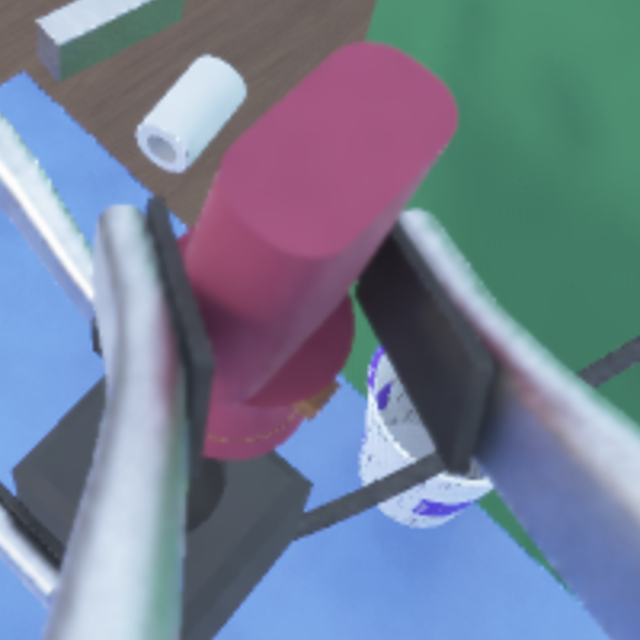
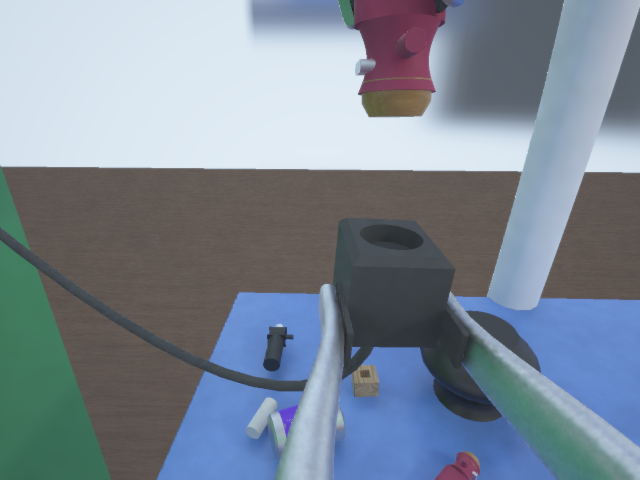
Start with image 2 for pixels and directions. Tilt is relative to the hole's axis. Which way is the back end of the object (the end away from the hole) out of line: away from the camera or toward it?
Away from the camera

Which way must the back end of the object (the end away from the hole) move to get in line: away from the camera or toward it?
Toward it

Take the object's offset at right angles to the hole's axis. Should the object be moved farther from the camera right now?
No

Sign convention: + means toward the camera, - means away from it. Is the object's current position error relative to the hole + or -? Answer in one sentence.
The error is -.

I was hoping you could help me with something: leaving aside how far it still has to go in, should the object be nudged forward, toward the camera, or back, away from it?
forward

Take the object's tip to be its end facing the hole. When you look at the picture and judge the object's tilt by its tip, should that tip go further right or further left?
The tip should go further left.

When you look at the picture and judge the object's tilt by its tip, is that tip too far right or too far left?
The tip is too far right.

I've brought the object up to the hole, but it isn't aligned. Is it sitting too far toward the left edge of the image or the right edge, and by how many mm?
The left edge, 4.3 mm

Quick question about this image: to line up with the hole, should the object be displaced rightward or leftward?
It should be displaced rightward.

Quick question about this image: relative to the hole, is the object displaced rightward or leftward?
It's displaced leftward.
